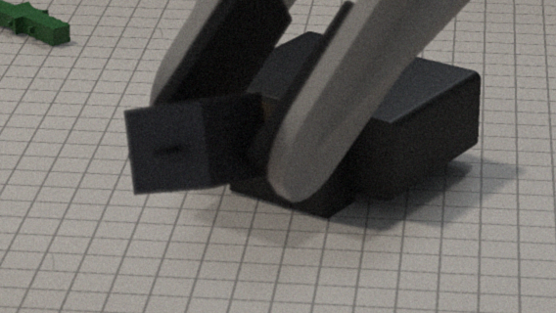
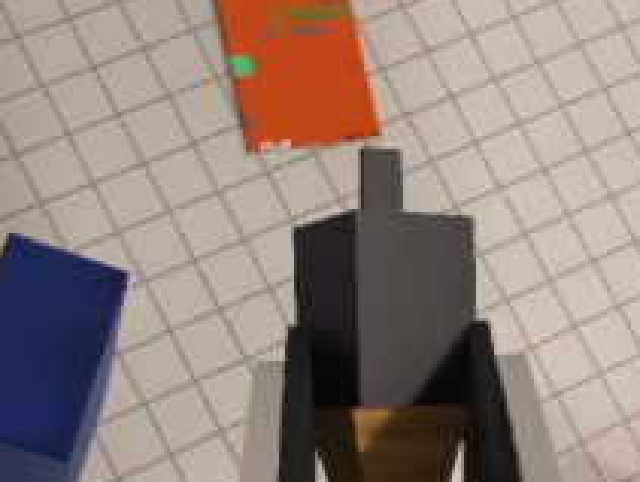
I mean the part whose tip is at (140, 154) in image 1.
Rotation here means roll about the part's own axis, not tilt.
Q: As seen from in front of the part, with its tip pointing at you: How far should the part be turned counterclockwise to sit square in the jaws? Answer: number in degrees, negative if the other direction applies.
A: -30
